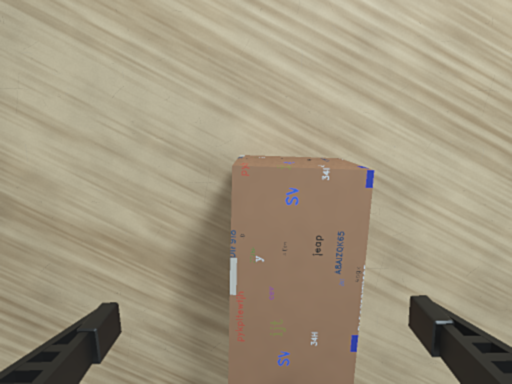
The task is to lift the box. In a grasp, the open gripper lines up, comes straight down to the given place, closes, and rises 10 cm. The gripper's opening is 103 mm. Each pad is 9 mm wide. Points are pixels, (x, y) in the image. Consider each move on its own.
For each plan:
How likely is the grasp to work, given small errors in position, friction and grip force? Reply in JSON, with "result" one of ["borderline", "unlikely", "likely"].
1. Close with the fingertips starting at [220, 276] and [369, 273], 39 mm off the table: {"result": "likely"}
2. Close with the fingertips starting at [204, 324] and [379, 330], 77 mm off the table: {"result": "borderline"}
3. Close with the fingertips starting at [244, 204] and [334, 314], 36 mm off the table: {"result": "unlikely"}
